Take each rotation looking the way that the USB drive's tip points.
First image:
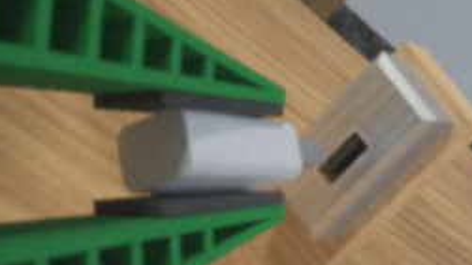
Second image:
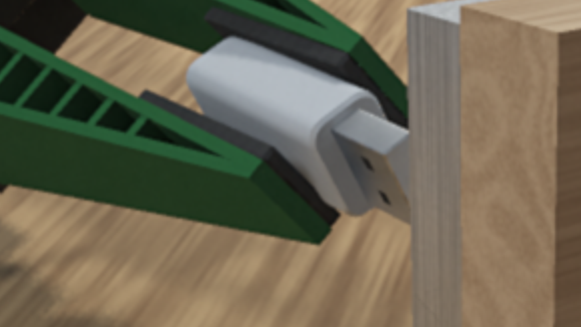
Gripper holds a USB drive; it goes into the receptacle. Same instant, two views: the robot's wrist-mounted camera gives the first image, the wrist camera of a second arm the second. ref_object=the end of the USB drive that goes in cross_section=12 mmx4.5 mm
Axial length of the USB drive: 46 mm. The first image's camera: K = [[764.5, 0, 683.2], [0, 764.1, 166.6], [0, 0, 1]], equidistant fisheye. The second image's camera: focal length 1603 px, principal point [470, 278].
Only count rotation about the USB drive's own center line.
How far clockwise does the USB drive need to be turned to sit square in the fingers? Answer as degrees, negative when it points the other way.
+15
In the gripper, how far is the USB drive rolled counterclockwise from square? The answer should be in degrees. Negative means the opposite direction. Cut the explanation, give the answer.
+15
